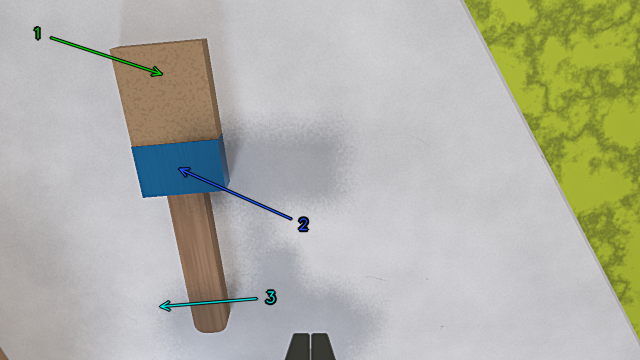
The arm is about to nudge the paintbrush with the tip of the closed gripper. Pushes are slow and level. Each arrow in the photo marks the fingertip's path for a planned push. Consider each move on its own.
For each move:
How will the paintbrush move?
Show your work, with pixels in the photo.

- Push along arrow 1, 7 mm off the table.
Center of mass: [185, 178]
Path: [51, 37] to [160, 73]
Looking along the push, its line passes 47 mm left of the center of mass.
Pushing on the left turns it clockwise.
Answer: It slides, and turns clockwise by about 15° (seen from above).

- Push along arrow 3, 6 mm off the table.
Center of mass: [185, 178]
Path: [256, 298] to [160, 306]
Looking along the push, its line passes 73 mm left of the center of mass.
Pushing on the left turns it clockwise.
Answer: It slides, and turns clockwise by about 25° (seen from above).
